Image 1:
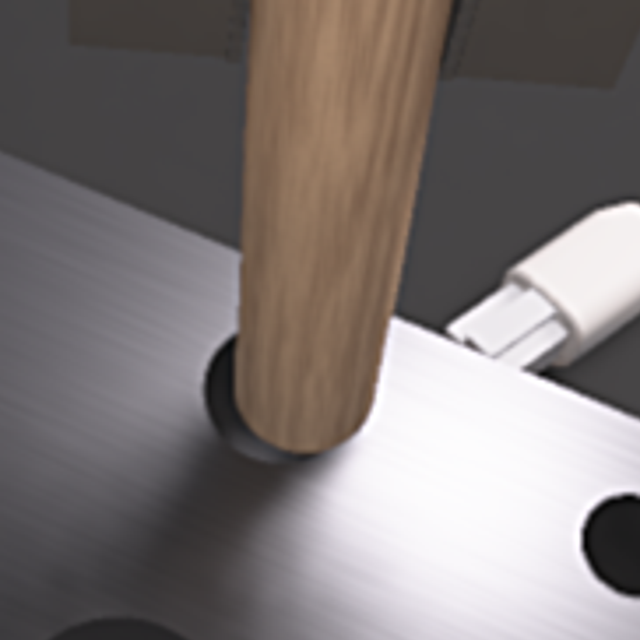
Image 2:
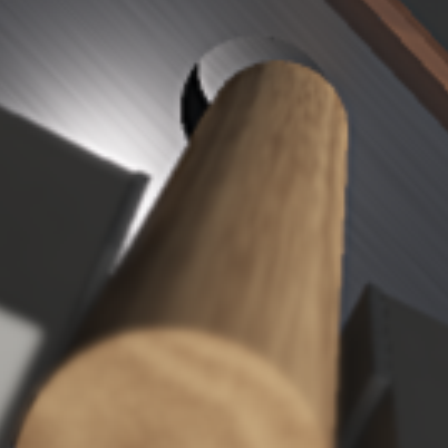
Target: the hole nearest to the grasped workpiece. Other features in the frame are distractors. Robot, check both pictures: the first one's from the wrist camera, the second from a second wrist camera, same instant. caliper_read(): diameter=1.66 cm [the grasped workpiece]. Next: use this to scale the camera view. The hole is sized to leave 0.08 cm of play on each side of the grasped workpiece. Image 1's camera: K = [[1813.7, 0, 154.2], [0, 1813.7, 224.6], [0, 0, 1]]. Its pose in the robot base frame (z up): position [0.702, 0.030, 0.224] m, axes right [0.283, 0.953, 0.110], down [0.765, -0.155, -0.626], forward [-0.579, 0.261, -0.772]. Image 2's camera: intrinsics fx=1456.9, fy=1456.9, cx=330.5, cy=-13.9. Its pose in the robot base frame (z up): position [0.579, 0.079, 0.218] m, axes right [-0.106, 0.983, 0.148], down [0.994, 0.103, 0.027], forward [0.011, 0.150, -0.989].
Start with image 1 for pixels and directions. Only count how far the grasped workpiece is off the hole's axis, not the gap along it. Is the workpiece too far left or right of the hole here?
right
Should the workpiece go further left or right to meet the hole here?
left
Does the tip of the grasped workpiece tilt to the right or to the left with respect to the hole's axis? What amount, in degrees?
3° right
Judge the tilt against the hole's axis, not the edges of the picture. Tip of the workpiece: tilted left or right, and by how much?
Right by 3°
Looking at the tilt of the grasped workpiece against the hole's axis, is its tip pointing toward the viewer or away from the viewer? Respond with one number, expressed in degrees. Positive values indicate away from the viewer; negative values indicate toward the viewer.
-2
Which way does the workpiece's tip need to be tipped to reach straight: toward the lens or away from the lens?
Away from the lens, by 2°.
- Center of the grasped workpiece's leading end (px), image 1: [305, 388]
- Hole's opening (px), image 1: [279, 390]
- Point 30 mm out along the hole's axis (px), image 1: [303, 276]
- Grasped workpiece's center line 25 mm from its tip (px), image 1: [317, 281]
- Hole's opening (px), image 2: [256, 111]
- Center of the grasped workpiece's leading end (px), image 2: [276, 130]
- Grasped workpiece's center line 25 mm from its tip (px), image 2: [262, 179]
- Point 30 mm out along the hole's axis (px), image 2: [241, 187]
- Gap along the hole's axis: 2 mm
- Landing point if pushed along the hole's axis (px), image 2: [277, 125]
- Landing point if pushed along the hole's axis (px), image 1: [303, 396]
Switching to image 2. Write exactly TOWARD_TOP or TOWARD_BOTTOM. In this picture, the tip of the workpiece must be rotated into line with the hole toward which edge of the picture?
TOWARD_TOP
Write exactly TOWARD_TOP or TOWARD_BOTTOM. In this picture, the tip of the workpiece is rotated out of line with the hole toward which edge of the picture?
TOWARD_BOTTOM
